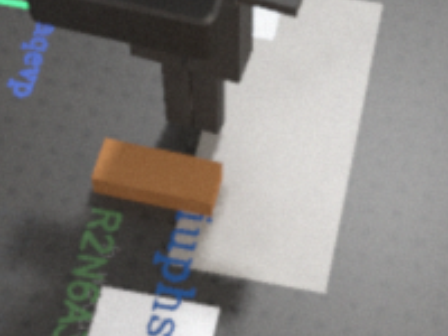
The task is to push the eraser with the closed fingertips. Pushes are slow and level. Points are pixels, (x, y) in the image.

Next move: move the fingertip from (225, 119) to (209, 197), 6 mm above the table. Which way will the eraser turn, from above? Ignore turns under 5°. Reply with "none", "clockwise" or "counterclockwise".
clockwise
